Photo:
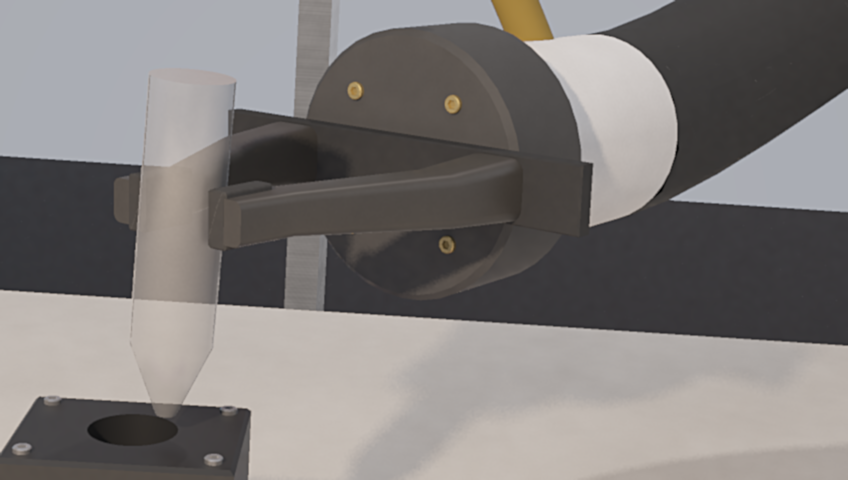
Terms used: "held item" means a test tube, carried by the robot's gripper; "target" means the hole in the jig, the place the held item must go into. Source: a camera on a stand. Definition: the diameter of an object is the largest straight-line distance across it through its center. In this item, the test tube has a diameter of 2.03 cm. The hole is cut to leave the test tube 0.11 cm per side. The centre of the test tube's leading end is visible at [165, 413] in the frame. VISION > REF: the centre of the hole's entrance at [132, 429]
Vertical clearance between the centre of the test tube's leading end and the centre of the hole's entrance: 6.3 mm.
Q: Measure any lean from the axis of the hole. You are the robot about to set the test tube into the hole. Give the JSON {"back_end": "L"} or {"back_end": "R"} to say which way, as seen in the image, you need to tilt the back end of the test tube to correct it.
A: {"back_end": "L"}

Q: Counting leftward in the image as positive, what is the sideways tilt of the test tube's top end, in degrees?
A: -3°

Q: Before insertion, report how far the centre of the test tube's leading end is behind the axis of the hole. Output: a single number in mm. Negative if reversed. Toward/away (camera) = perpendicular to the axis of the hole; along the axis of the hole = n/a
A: -5.4

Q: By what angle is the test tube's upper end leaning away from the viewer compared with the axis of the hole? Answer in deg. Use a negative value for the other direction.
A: -2

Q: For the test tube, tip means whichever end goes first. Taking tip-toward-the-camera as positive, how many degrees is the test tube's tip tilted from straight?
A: -2 degrees

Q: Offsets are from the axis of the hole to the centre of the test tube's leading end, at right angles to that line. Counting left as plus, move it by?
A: 8.0 mm
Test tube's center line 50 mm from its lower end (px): [181, 218]
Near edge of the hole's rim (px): [131, 446]
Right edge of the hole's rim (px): [178, 429]
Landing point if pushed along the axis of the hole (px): [165, 437]
